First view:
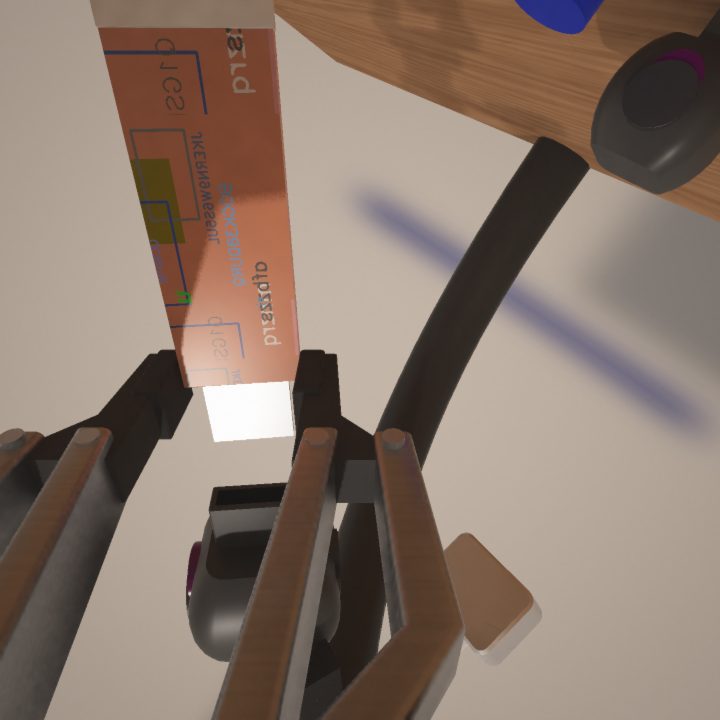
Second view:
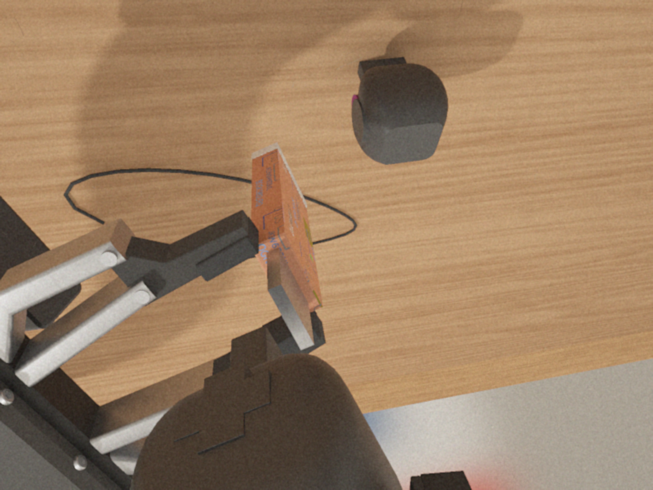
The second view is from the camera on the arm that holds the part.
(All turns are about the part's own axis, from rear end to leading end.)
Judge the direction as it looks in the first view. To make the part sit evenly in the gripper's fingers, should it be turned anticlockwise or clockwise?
anticlockwise
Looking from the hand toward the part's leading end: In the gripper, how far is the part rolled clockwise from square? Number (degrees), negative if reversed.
-23
